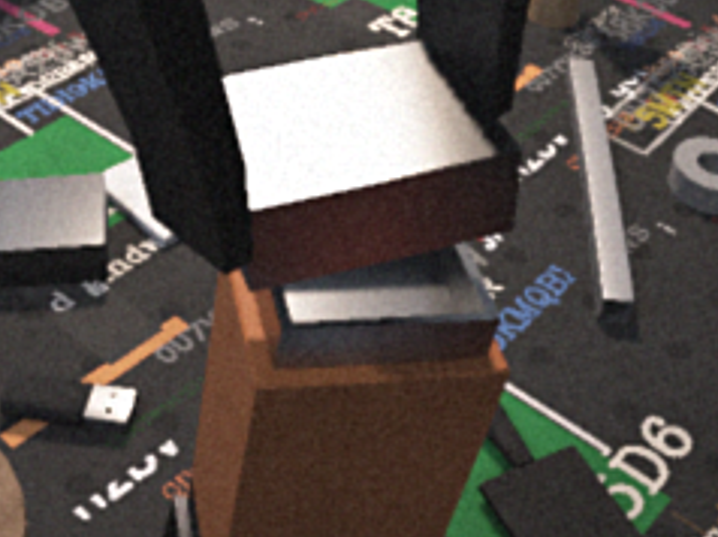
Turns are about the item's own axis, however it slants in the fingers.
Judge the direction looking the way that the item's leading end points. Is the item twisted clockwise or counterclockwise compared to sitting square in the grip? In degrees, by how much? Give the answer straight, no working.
23° clockwise
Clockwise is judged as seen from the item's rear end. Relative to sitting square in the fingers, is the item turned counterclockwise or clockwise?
Clockwise
